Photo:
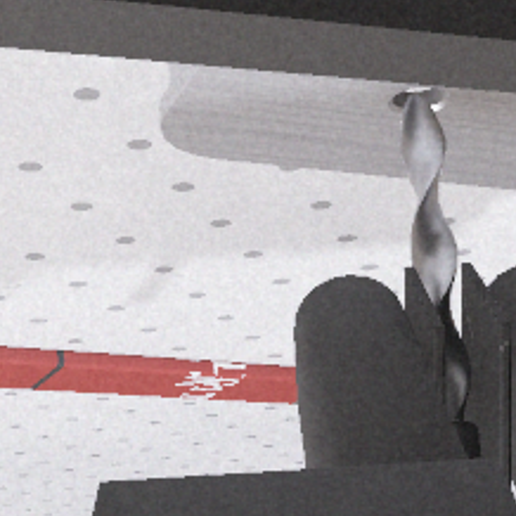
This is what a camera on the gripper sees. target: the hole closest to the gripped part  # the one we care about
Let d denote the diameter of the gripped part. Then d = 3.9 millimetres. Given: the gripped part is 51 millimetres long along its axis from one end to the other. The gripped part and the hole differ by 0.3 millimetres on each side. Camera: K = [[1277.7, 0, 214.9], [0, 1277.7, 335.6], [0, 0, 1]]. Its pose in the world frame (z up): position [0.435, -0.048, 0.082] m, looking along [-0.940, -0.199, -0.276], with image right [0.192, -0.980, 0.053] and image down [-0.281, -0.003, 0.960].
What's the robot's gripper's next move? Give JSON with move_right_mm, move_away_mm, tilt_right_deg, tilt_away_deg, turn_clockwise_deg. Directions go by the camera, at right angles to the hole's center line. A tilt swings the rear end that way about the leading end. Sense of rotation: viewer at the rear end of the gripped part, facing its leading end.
{"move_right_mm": 0.1, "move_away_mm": -0.2, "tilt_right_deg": 0, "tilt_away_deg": 0, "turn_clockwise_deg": 0}
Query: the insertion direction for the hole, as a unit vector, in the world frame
[0.00, 0.00, -1.00]
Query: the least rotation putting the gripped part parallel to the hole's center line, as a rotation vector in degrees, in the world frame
[0, 0, 0]
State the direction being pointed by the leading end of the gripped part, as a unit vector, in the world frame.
[0.00, 0.00, -1.00]
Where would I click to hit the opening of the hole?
[419, 101]
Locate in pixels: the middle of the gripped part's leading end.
[418, 104]
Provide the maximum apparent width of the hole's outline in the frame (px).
54 px
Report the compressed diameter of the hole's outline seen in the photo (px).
23 px
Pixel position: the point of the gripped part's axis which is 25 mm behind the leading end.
[448, 389]
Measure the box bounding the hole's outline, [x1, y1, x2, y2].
[392, 89, 445, 113]
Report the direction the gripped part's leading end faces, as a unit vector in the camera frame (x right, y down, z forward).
[-0.05, -0.96, 0.28]
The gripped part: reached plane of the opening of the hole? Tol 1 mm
Yes
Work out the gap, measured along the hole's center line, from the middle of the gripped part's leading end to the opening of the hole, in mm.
0.2 mm
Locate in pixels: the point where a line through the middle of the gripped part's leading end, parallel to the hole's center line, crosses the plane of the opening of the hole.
[418, 102]
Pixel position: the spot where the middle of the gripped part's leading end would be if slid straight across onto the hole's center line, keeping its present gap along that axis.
[419, 103]
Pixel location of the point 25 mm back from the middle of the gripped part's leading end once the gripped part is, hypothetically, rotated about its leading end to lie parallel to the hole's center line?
[448, 389]
